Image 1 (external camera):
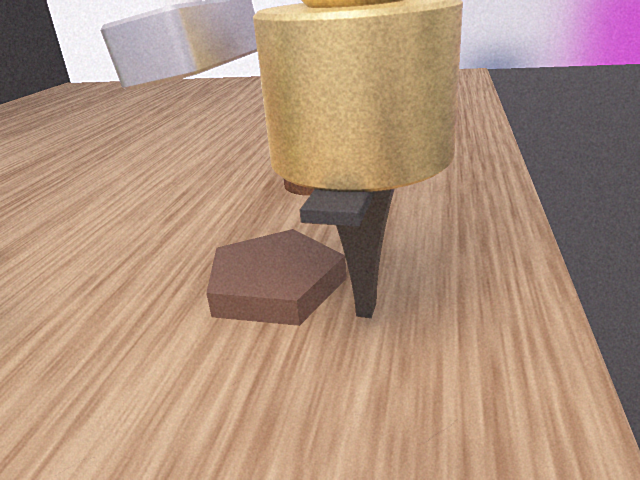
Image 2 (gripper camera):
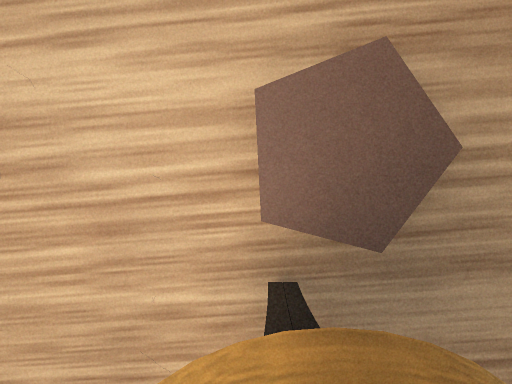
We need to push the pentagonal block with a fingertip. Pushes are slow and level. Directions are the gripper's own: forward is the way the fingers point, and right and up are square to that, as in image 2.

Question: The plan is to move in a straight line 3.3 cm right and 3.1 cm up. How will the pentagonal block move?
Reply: It slides, and turns counterclockwise by about 15° (seen from above).

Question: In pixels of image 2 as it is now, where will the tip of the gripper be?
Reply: (360, 220)
